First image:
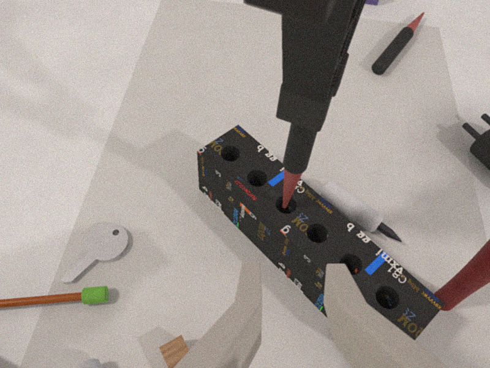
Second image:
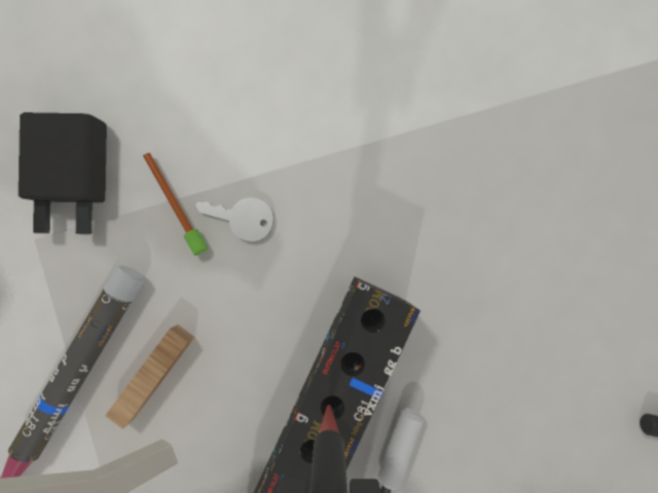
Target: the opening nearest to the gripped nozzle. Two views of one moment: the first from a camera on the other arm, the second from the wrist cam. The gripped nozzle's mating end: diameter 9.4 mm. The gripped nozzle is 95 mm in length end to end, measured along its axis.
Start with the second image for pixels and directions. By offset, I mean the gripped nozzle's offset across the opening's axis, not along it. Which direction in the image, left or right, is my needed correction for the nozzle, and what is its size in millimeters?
Right, 1.6 mm
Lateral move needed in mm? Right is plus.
1.6 mm
